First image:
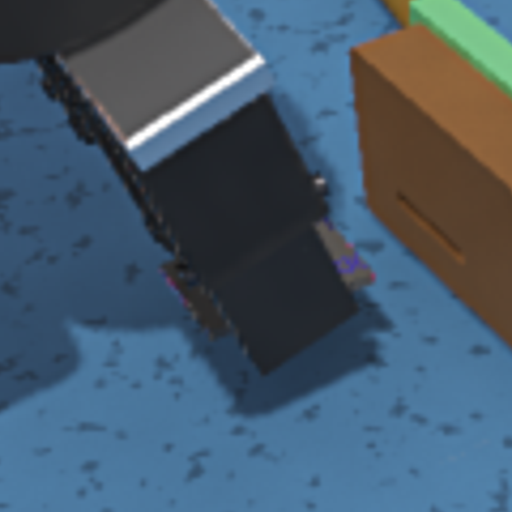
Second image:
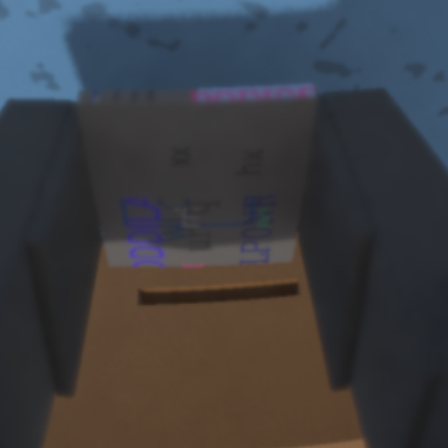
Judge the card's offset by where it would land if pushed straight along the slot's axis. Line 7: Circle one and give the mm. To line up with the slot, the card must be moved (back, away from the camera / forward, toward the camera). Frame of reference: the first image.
Back, away from the camera, 3.6 mm
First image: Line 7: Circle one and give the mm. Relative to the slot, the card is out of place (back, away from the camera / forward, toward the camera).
Forward, toward the camera, 3.6 mm
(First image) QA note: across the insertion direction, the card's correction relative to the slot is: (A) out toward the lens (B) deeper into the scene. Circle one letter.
B
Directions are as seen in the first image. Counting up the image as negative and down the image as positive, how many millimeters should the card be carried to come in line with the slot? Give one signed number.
+2.2 mm
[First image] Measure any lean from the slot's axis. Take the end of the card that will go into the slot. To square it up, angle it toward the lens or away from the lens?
Away from the lens
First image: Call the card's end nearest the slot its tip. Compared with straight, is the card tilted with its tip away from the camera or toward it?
It's tilted with its tip toward the camera.
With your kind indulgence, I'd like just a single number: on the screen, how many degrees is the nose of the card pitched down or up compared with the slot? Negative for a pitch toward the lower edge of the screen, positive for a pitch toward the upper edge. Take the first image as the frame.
-2°
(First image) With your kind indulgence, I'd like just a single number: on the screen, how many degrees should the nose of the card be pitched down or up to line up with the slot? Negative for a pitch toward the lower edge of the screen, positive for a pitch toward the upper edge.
+2°
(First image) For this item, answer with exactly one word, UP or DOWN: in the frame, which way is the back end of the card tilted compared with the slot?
UP
